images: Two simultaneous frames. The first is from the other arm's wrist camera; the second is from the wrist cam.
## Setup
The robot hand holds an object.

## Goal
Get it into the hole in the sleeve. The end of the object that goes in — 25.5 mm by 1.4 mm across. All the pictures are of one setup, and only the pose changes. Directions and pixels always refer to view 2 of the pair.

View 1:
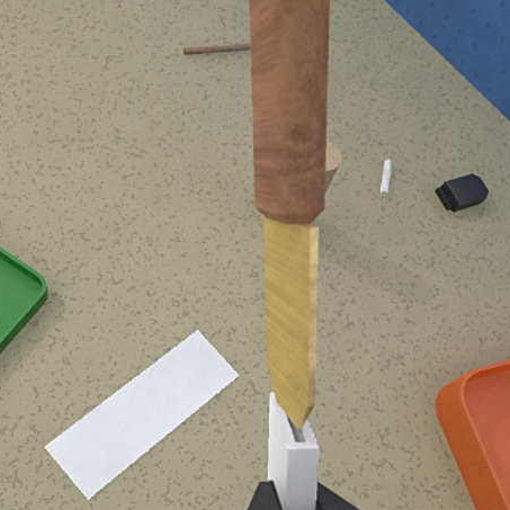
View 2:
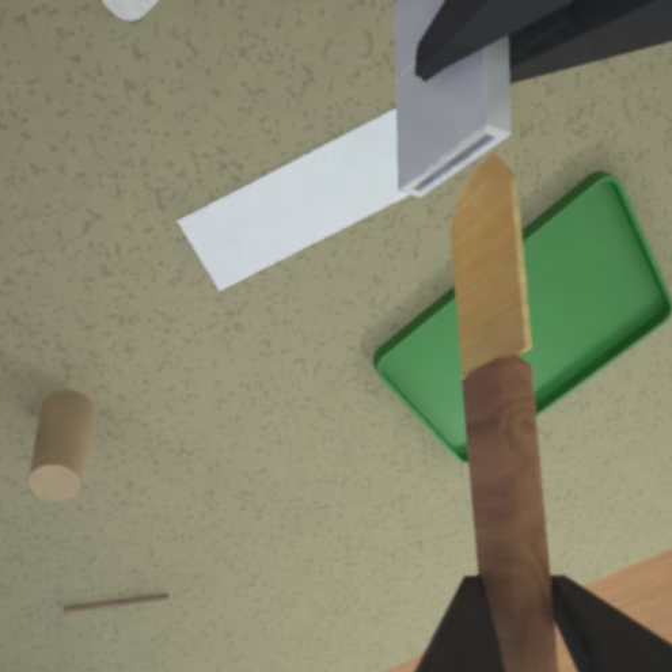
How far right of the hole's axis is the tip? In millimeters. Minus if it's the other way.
5.6
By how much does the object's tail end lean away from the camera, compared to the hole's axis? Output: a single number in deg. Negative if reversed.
-0.6
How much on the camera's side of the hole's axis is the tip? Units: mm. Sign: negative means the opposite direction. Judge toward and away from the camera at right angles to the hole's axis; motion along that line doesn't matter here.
3.9

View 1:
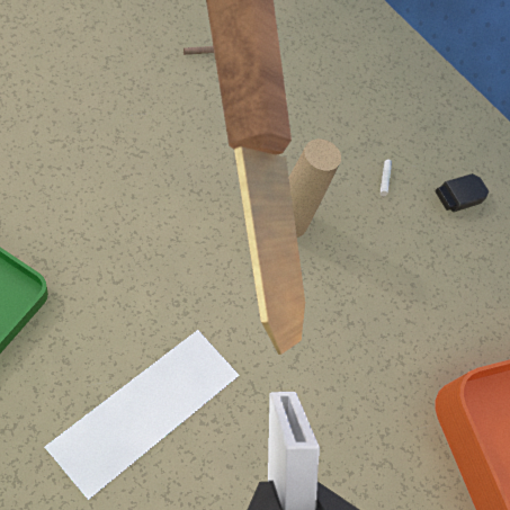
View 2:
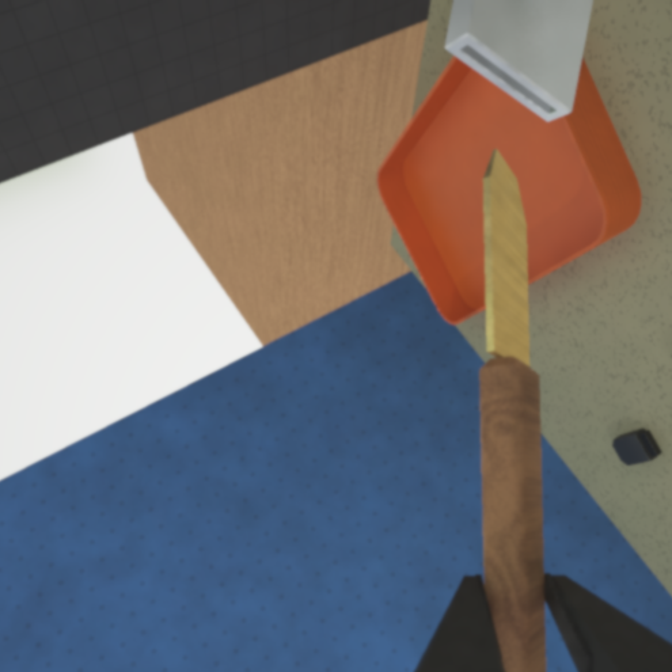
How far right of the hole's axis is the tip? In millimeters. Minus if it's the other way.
2.0
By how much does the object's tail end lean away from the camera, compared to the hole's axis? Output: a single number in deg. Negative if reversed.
-1.3
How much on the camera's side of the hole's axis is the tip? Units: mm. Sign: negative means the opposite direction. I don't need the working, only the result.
-1.0
